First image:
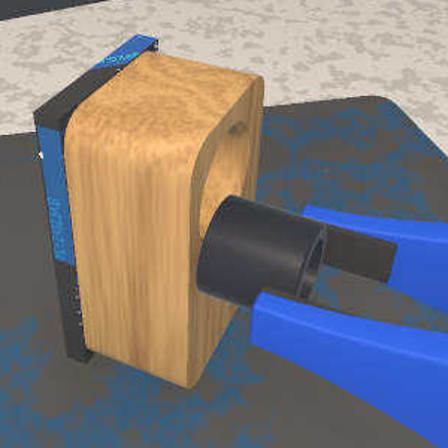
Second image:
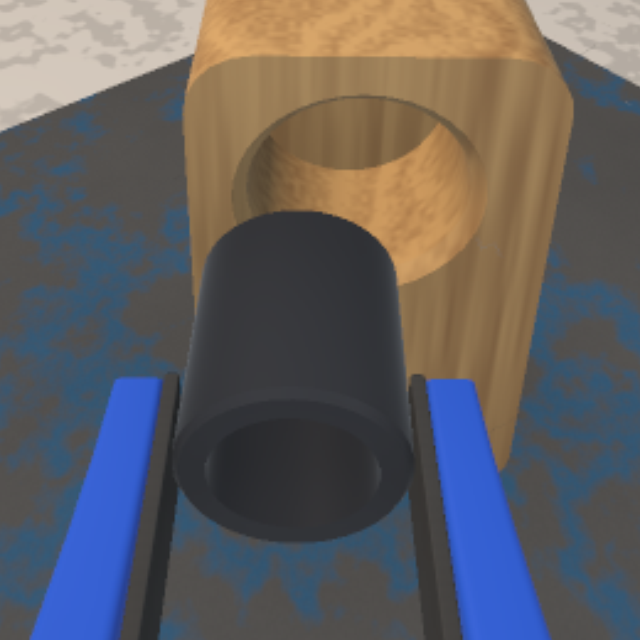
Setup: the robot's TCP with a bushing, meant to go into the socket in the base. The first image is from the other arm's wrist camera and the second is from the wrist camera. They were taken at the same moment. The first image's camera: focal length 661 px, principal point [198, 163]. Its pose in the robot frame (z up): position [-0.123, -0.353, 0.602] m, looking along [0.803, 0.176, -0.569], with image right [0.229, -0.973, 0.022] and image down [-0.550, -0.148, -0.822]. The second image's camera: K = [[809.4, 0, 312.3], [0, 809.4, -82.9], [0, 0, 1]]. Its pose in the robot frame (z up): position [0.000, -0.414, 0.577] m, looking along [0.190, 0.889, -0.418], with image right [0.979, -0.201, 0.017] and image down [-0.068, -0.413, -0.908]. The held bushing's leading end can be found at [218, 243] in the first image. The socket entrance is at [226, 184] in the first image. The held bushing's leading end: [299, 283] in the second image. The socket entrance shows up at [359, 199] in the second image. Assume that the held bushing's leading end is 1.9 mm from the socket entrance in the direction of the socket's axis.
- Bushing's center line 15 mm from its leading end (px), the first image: [267, 260]
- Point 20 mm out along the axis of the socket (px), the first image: [293, 203]
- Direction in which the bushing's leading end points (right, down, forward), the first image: [-0.90, -0.26, 0.35]
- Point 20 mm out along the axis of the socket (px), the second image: [369, 320]
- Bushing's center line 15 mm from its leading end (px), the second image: [296, 377]
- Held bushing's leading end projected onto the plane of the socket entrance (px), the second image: [299, 273]
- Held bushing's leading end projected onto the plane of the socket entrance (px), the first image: [212, 241]
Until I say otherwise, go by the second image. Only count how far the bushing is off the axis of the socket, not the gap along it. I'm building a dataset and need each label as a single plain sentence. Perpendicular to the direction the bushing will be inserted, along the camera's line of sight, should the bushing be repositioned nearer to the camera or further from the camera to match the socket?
It should be repositioned nearer to the camera.
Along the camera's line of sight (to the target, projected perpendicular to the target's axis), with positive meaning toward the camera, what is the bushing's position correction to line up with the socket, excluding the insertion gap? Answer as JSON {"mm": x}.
{"mm": 14.3}
